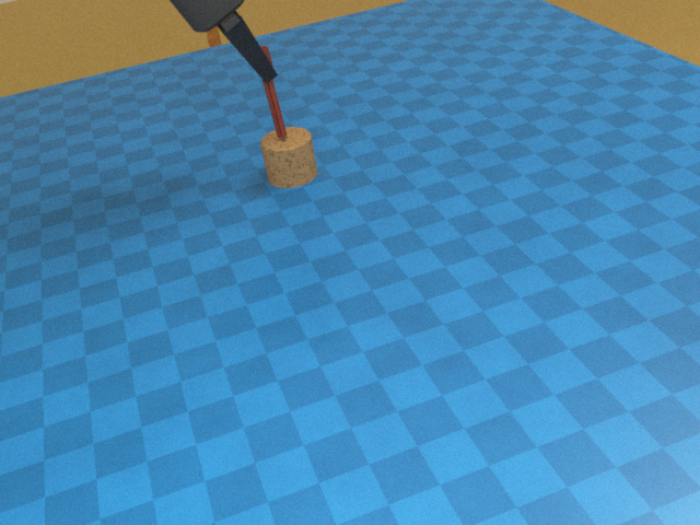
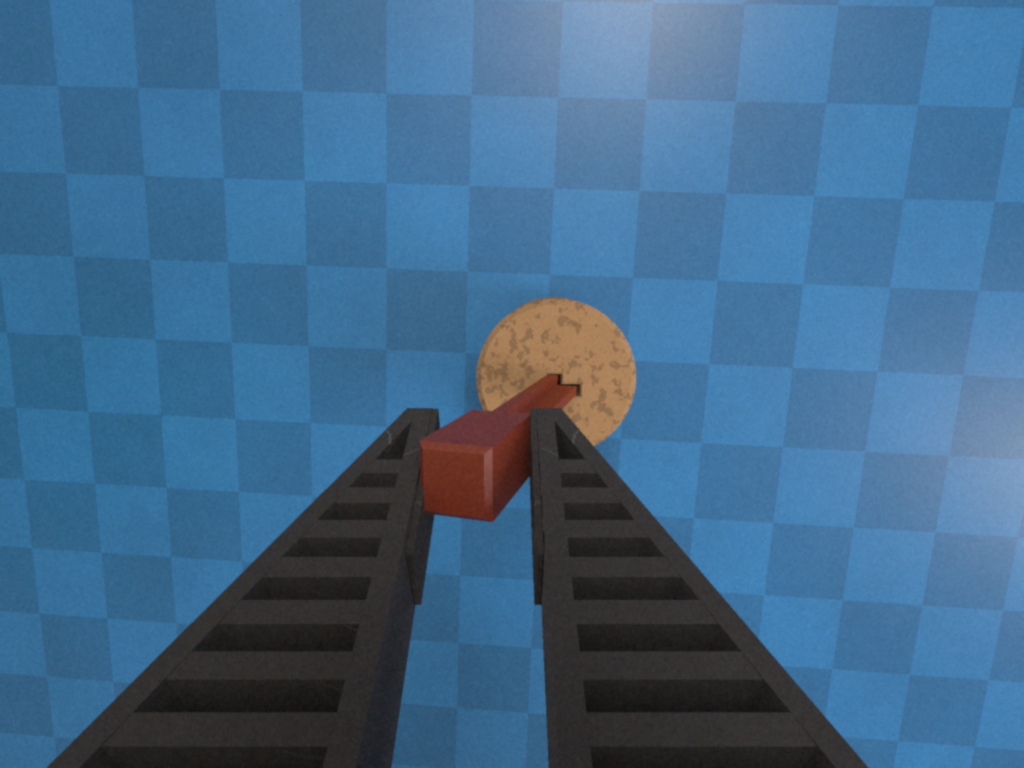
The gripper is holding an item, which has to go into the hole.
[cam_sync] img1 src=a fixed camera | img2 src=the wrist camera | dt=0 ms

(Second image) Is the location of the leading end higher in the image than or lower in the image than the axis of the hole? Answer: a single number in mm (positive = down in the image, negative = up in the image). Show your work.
Leading end at (561, 389), hole at (563, 390)
Gap along the axis ≈ 2.1 mm
Pushed straight in, it lands at (561, 388)
Its miss has a component of 2.3 px up in the image
Scale that way ≈ 3.29 px/mm
Offset = 2.3 / 3.29 = 0.7 mm
Final answer: -0.7
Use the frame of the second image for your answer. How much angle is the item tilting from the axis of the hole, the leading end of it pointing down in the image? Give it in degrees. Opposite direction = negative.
-1
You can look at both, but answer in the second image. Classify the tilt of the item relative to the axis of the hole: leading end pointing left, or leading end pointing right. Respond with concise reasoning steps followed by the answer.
Leading end at (561, 389)
50 mm back along its center line: (512, 432)
If it were straight, that would be at (569, 432)
The difference has a component of 57.4 px left
At about 4.81 px/mm, that's 57.4 / 4.81 = 11.9 mm
Its rear end leans asin(11.9 / 50) = 14° that way, so its leading end points right
Final answer: right
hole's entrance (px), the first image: (283, 139)
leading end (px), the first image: (283, 136)
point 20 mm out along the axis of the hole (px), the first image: (279, 119)
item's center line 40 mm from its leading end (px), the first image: (271, 94)
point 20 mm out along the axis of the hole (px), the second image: (566, 404)
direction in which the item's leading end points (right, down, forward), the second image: [0.29, -0.17, 0.94]
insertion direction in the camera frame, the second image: [0.06, -0.17, 0.98]
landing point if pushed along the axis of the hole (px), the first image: (283, 139)
